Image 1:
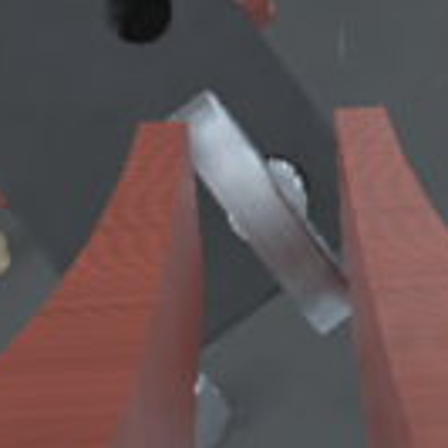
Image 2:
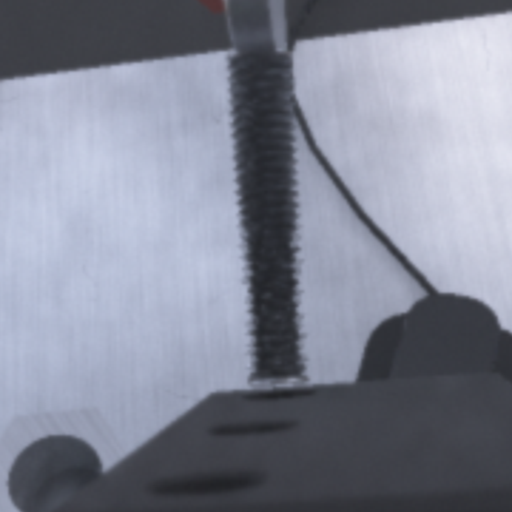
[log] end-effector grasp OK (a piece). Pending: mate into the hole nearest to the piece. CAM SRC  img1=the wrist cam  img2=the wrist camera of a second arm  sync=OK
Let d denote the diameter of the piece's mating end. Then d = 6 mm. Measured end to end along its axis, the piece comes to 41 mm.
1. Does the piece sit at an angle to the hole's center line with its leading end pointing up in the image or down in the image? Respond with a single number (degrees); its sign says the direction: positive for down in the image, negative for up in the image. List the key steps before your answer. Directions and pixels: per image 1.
Leading end at [271, 191]
30 mm back along its center line: [266, 206]
If it were straight, that would be at [263, 192]
The difference has a component of 14.9 px down in the image
At about 13.9 px/mm, that's 14.9 / 13.9 = 1.1 mm
Its back end leans asin(1.1 / 30) = 2° that way, so its leading end points up in the image
Final answer: -2
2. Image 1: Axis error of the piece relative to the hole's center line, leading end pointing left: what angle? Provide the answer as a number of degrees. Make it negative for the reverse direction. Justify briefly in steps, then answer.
Leading end at [271, 191]
30 mm back along its center line: [266, 206]
If it were straight, that would be at [263, 192]
The difference has a component of 2.4 px right
At about 13.85 px/mm, that's 2.4 / 13.85 = 0.2 mm
Its back end leans asin(0.2 / 30) = 0° that way
Final answer: 0
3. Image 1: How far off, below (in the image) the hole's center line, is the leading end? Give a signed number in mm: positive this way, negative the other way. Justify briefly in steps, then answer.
Leading end at [271, 191], hole at [273, 192]
Gap along the axis ≈ 1.1 mm
Pushed straight in, it lands at [271, 191]
Its miss has a component of 1.5 px up in the image
Scale that way ≈ 10.58 px/mm
Offset = 1.5 / 10.58 = 0.1 mm
Final answer: -0.1
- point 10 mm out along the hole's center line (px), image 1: [271, 193]
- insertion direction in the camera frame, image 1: [0.07, 0.09, 0.99]
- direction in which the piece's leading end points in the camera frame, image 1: [0.07, 0.06, 1.00]
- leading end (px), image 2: [278, 382]
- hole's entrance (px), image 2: [279, 394]
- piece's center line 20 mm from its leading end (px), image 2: [265, 156]
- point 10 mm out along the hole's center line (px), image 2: [270, 284]
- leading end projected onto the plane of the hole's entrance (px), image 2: [279, 394]
